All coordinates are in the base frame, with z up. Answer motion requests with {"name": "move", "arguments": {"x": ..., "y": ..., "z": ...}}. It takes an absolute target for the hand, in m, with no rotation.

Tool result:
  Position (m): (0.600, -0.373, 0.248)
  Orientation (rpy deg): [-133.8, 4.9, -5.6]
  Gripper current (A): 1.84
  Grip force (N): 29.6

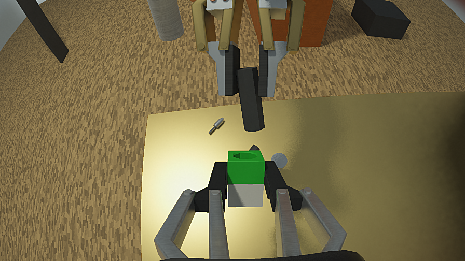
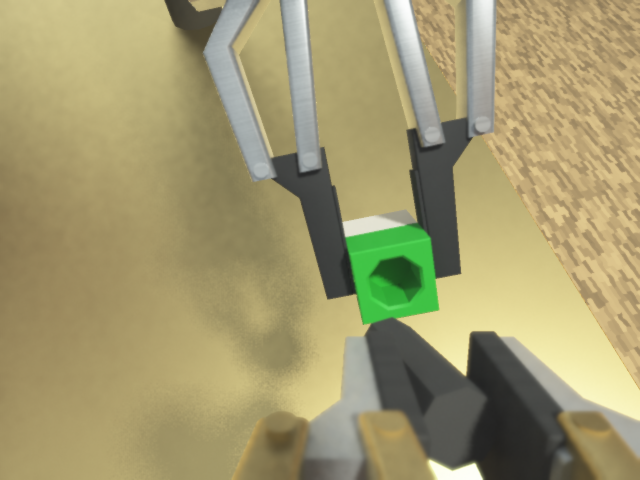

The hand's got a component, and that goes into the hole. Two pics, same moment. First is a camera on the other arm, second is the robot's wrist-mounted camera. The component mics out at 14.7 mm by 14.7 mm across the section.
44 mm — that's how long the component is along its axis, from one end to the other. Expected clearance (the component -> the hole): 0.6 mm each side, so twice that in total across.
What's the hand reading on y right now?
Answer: -0.373 m
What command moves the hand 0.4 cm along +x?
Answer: {"name": "move", "arguments": {"x": 0.604, "y": -0.373, "z": 0.248}}
